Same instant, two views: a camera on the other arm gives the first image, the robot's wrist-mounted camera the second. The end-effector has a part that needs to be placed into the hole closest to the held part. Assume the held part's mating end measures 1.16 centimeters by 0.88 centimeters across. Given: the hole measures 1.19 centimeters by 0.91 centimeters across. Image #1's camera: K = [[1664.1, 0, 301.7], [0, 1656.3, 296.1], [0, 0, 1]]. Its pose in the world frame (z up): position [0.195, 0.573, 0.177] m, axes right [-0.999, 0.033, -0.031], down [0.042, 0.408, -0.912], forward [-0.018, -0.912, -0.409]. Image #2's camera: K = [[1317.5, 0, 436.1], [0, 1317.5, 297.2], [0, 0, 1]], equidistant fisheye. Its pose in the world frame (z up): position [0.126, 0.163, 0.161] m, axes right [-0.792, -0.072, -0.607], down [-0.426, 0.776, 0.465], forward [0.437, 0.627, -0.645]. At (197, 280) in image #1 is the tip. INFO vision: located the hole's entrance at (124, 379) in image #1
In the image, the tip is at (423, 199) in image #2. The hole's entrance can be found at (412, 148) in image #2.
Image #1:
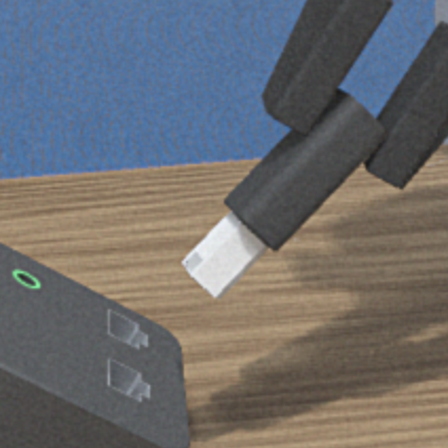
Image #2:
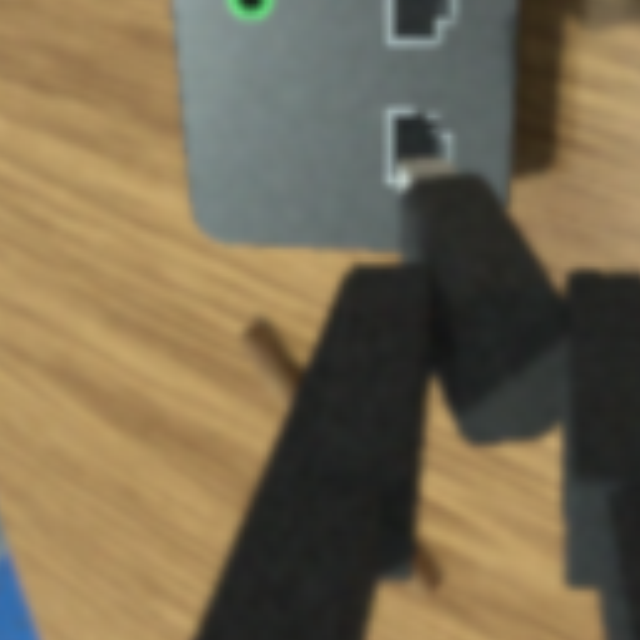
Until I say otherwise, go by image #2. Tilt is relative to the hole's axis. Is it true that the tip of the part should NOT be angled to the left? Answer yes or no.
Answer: yes
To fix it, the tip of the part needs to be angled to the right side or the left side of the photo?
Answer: It needs to be angled to the right side.
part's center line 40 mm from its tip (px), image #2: (492, 333)
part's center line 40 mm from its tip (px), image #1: (333, 137)
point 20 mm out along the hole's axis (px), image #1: (174, 301)
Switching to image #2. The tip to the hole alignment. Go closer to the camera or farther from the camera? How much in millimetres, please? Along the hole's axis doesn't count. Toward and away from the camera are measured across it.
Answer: farther, 7 mm
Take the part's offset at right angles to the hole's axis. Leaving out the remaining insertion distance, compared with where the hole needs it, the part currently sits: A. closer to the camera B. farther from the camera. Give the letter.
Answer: A
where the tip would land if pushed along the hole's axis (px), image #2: (433, 113)
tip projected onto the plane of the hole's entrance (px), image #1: (137, 372)
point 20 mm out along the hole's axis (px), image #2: (402, 220)
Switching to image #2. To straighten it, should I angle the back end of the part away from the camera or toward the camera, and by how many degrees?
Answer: Away from the camera, 13 degrees
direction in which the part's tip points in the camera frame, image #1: [-0.69, 0.72, 0.03]
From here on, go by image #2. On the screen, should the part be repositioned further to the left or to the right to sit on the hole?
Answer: It should be repositioned further to the left.
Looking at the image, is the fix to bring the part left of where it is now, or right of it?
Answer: The fix is to bring it left.
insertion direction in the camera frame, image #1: [-0.53, 0.79, 0.29]
